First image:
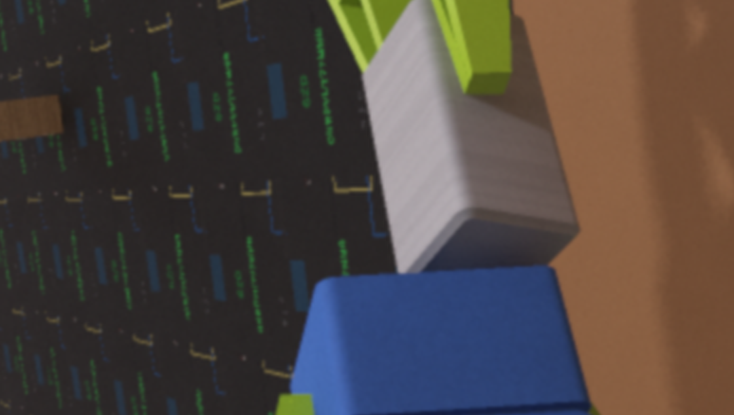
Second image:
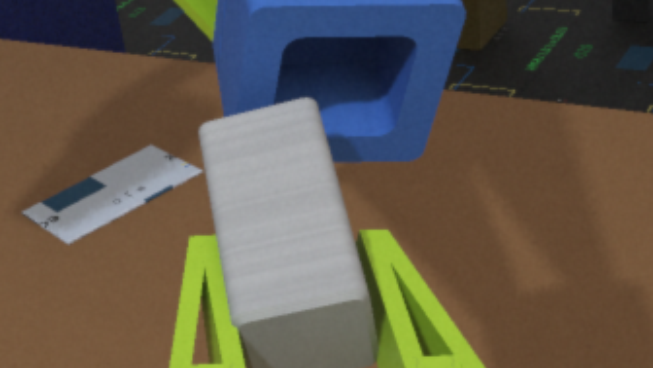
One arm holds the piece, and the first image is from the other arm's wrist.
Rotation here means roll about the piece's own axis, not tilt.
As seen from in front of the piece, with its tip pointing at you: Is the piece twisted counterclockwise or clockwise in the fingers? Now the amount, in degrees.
clockwise, 17°
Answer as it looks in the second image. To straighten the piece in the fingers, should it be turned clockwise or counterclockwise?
clockwise
